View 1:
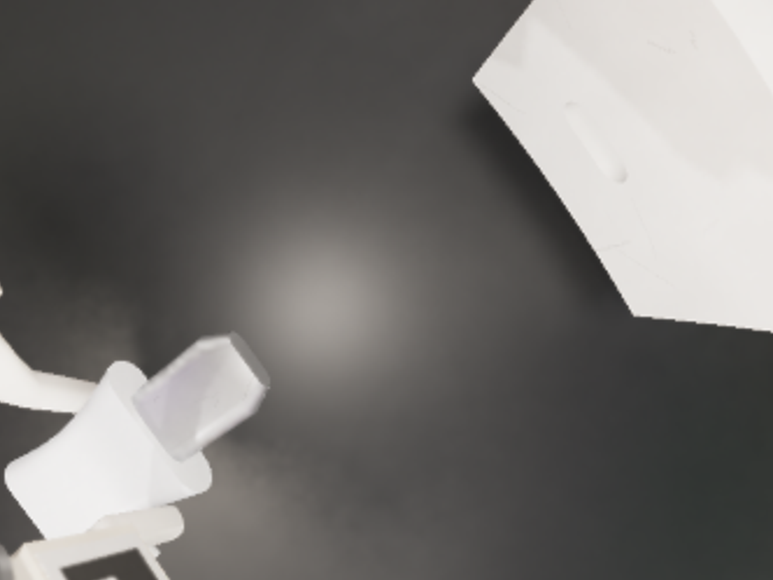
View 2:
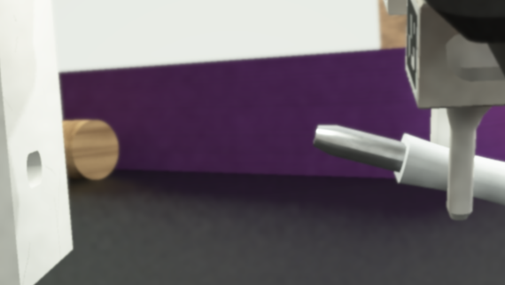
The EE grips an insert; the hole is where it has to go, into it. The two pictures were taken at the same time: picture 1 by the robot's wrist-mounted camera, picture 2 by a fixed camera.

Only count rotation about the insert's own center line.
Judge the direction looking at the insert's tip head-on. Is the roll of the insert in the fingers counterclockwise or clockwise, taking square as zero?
Counterclockwise
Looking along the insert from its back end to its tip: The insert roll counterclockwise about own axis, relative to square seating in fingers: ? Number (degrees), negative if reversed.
-16.8
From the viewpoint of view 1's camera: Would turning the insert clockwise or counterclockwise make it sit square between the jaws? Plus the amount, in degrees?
Clockwise, 16.8°
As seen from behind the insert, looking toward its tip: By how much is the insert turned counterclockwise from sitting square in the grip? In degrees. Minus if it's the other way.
-16.8
